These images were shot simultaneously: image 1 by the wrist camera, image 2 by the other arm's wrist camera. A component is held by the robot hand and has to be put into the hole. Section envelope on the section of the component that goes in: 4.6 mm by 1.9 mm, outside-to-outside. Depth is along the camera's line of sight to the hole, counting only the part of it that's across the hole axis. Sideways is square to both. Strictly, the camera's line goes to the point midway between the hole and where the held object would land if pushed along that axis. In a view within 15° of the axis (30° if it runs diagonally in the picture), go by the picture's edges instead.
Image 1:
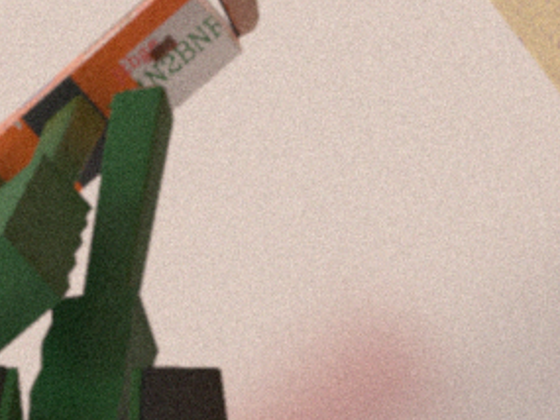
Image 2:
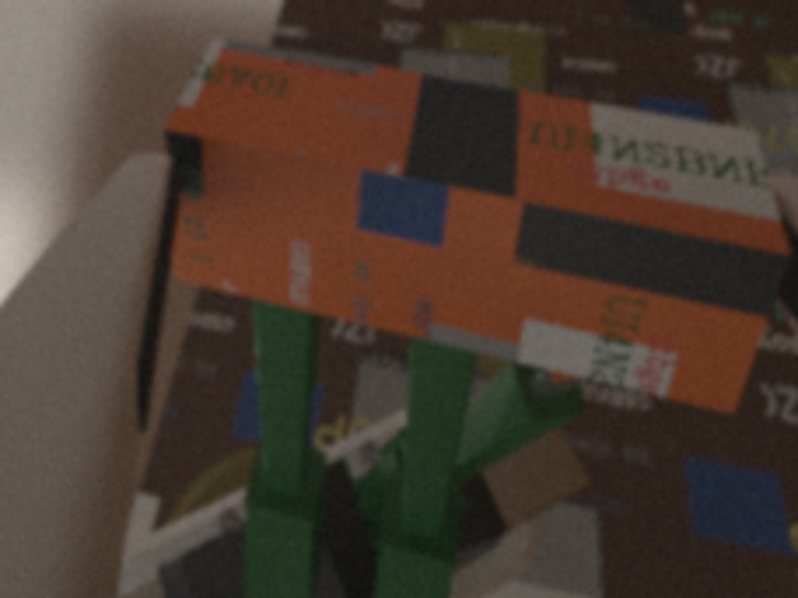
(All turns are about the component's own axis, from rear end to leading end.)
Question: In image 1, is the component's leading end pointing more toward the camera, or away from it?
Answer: away

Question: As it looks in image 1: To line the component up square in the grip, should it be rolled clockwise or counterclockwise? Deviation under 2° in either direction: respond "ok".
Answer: clockwise
